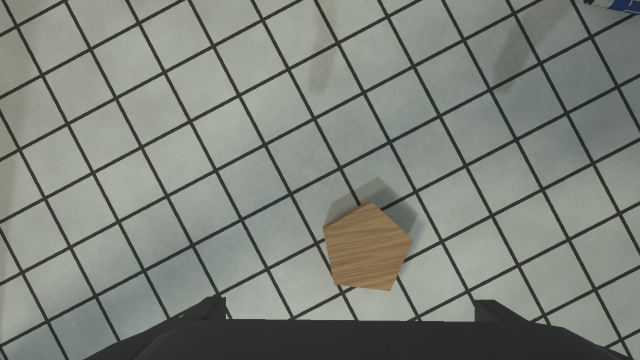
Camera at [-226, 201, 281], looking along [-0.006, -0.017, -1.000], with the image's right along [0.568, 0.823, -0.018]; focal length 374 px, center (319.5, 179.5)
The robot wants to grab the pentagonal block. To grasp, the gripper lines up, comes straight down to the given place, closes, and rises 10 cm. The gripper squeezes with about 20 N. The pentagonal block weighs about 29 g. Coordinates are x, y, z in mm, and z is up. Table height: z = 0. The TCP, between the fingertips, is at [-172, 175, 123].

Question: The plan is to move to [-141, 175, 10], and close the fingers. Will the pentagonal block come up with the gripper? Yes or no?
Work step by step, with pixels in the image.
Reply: Open fingertips: [290, 293] and [436, 294]
Their height above the table: 10 mm
Way in: clear.
The fingers overlap it by 8 mm from their tips.
They meet a corner or a slope.
That's too steep for friction to hold.
Answer: No
